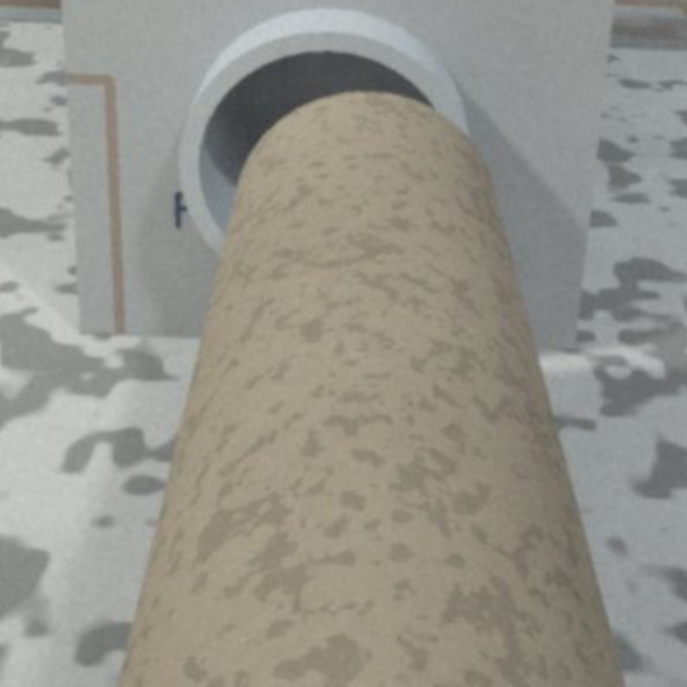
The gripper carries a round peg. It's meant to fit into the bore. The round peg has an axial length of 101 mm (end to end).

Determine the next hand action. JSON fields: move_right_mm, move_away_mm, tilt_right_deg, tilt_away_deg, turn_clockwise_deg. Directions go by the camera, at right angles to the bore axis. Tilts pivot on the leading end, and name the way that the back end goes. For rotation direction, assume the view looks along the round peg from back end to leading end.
{"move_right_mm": -5.0, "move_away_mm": 0.5, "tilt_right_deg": -1, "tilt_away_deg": 2, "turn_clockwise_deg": 0}
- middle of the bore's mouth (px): (325, 170)
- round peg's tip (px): (365, 214)
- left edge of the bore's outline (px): (198, 164)
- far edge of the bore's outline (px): (320, 281)
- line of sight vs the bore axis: 25.3 deg
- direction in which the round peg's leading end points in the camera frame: [-0.01, -0.31, 0.95]
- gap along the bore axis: 12.3 mm
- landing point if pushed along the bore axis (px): (366, 169)
